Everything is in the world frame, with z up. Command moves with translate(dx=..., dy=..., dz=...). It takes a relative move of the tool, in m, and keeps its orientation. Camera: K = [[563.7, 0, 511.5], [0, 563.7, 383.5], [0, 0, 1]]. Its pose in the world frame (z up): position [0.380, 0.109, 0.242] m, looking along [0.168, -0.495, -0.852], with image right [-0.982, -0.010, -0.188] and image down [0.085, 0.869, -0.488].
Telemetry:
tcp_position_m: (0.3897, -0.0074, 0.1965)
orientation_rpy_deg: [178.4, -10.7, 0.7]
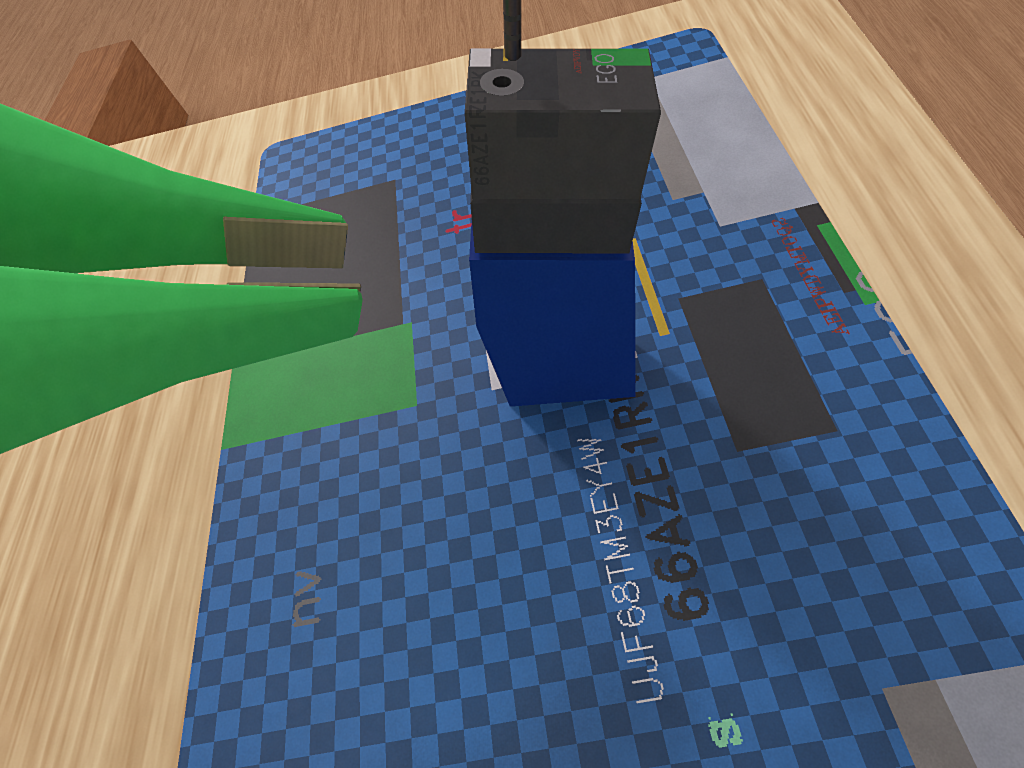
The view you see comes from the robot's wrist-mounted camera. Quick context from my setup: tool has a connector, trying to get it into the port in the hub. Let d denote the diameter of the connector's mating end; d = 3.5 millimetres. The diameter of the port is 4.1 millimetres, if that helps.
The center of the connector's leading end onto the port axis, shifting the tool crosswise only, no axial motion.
translate(dx=0.0023, dy=0.0000, dz=0.0004)

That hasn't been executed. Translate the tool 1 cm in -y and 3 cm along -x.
translate(dx=-0.0300, dy=-0.0100, dz=0.0000)

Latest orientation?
[178.4, -10.7, 0.7]
